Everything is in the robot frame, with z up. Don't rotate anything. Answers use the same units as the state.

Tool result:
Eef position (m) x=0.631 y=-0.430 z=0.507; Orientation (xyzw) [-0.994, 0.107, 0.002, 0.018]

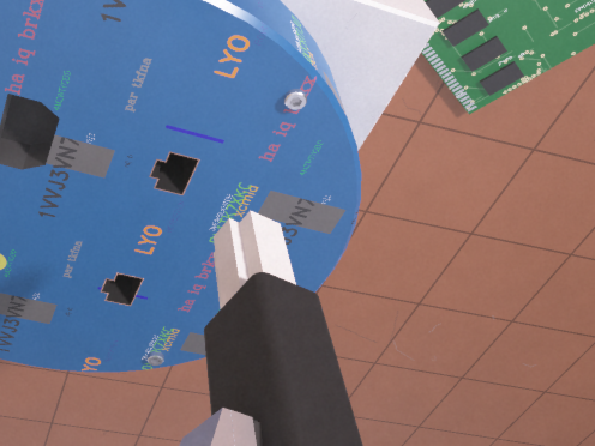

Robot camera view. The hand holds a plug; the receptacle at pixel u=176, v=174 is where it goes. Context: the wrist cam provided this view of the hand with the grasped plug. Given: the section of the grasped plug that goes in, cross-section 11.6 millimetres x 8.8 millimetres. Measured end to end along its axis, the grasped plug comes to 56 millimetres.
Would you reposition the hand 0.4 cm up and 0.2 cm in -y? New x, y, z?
x=0.631 y=-0.432 z=0.511
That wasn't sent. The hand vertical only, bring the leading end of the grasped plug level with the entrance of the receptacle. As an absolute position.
x=0.631 y=-0.430 z=0.472
